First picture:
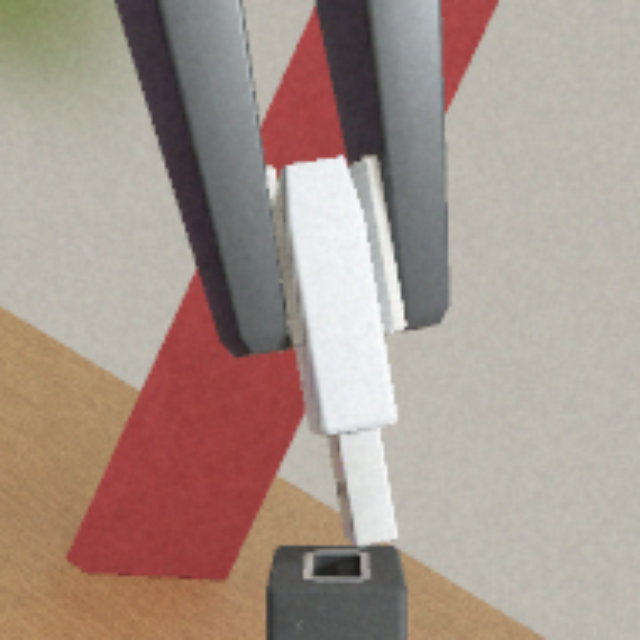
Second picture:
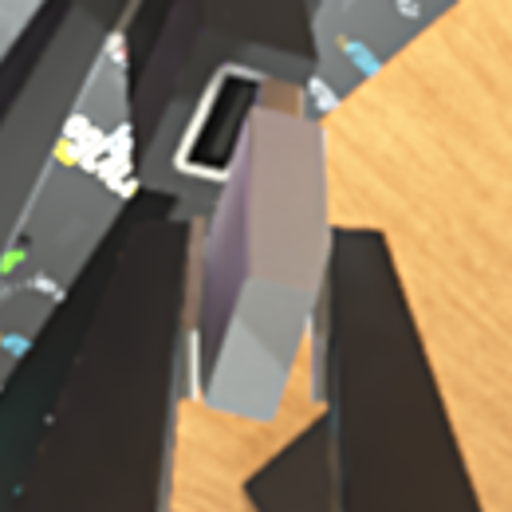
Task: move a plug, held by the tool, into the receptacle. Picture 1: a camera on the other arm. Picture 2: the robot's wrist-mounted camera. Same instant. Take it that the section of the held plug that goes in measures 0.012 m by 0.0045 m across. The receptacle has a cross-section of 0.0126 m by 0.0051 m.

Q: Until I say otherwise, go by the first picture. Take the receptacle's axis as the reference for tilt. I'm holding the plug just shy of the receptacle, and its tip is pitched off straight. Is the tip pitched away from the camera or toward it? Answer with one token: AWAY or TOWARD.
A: TOWARD

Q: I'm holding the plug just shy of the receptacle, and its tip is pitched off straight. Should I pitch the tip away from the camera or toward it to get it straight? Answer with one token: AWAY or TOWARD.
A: AWAY

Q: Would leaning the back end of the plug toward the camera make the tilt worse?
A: No

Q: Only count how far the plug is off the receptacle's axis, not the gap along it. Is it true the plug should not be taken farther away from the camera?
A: Yes

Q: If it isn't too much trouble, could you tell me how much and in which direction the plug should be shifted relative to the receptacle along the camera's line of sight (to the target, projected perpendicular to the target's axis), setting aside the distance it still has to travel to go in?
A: 2 mm toward the camera

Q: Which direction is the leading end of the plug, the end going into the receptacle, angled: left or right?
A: right

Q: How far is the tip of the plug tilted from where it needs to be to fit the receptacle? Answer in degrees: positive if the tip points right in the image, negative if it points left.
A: +10°

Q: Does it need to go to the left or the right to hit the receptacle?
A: left

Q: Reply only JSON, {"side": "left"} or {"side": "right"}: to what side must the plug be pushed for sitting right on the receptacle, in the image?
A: {"side": "left"}

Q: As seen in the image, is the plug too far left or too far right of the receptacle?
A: Too far right
